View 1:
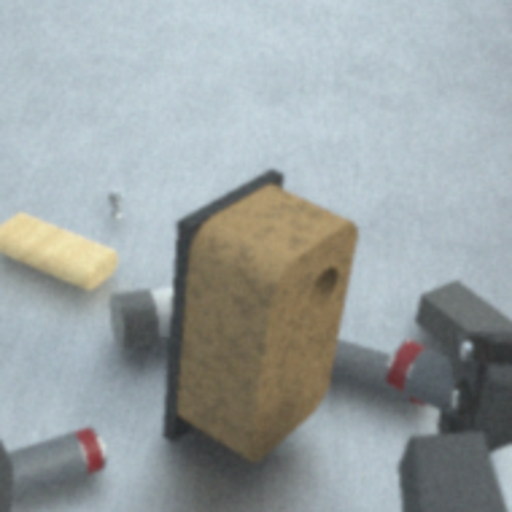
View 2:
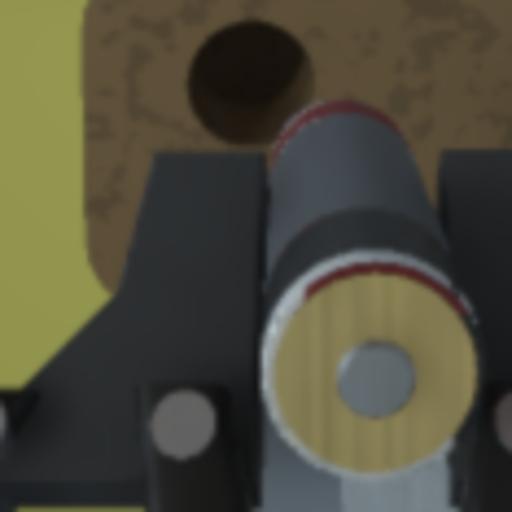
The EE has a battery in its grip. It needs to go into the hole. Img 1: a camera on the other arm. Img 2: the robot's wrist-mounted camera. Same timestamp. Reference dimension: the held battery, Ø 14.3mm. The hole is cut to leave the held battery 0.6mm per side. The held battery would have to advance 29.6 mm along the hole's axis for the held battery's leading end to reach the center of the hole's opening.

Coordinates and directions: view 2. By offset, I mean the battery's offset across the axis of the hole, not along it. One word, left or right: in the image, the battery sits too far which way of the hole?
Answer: right
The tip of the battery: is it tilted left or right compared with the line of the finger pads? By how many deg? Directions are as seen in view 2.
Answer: 3° left
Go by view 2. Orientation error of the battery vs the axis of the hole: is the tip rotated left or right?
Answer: right
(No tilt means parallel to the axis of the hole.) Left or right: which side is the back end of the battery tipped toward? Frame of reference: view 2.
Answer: Left
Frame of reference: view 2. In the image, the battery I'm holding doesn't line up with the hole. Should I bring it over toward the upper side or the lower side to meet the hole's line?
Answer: upper
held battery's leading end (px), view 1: (397, 361)
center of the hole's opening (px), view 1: (323, 289)
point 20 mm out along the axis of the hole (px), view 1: (379, 319)
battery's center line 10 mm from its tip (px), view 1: (427, 375)
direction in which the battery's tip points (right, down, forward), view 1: [-0.77, -0.37, 0.52]
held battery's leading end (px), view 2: (342, 169)
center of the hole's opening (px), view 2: (251, 83)
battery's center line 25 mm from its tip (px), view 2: (355, 249)
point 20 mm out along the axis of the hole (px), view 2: (255, 121)
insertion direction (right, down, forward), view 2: [-0.09, -0.06, 0.99]
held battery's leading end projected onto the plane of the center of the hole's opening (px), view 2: (321, 106)
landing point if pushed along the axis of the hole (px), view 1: (313, 316)
